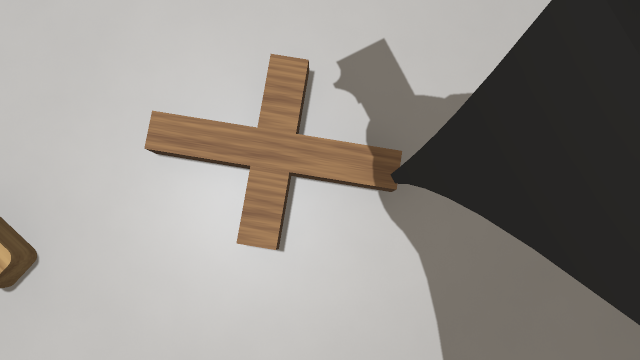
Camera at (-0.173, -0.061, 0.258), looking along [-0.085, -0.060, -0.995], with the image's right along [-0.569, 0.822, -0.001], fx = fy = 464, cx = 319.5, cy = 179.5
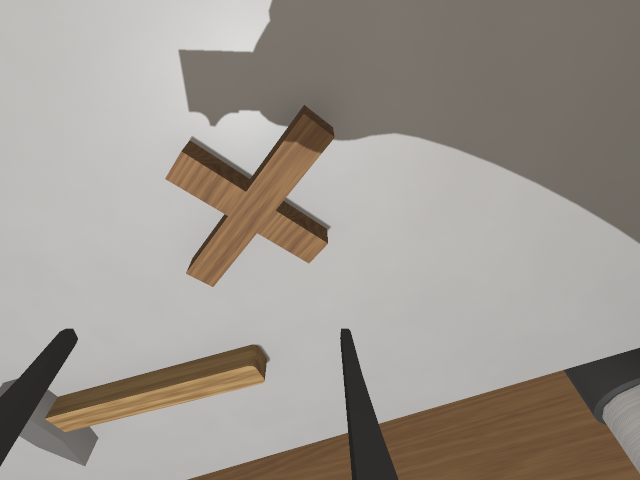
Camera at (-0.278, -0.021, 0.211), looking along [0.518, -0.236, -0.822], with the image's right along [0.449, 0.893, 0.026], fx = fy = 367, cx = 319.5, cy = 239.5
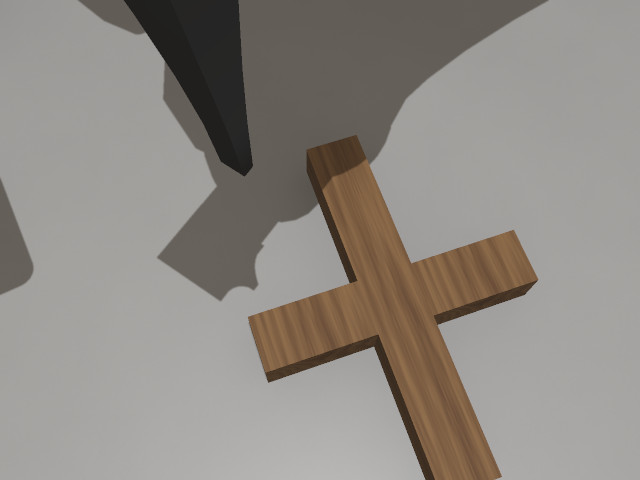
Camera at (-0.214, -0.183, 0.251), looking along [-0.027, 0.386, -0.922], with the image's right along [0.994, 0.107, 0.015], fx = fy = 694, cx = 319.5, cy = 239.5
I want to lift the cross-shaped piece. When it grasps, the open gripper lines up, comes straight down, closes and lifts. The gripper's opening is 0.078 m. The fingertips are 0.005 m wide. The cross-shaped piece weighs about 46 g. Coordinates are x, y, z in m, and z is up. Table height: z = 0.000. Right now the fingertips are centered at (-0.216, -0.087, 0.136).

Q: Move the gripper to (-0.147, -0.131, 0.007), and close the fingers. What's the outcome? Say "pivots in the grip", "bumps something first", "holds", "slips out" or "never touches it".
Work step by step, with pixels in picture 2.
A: Open fingertips: (201, 270) and (311, 270)
Their height above the table: 0.007 m
Way in: a finger hits the cross-shaped piece at (198, 279).
Answer: bumps something first
